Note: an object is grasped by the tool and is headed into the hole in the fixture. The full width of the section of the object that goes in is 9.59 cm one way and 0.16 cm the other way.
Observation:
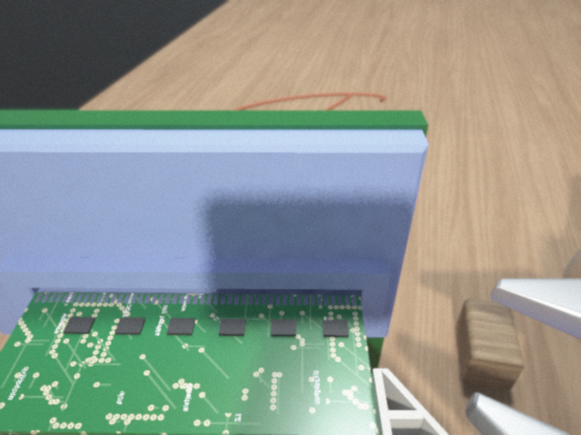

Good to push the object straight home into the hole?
Yes. It's lined up and straight, so guide it straight in.

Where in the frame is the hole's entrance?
[196, 294]

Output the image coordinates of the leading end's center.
[197, 295]

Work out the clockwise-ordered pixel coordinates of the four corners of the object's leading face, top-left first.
[44, 291], [351, 295], [351, 298], [46, 295]

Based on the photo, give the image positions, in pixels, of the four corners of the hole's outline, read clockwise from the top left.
[31, 288], [360, 290], [359, 299], [36, 297]

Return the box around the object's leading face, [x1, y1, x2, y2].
[44, 291, 351, 298]

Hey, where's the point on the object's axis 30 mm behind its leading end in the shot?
[175, 388]

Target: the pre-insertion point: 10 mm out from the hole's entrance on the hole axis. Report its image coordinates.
[190, 321]

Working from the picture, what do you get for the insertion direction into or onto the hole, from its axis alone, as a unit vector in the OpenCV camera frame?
[0.01, -0.63, 0.77]

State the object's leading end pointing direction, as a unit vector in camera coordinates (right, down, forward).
[0.02, -0.63, 0.78]

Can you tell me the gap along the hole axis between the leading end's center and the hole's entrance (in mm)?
0 mm

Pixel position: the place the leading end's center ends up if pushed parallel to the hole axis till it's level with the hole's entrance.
[197, 294]
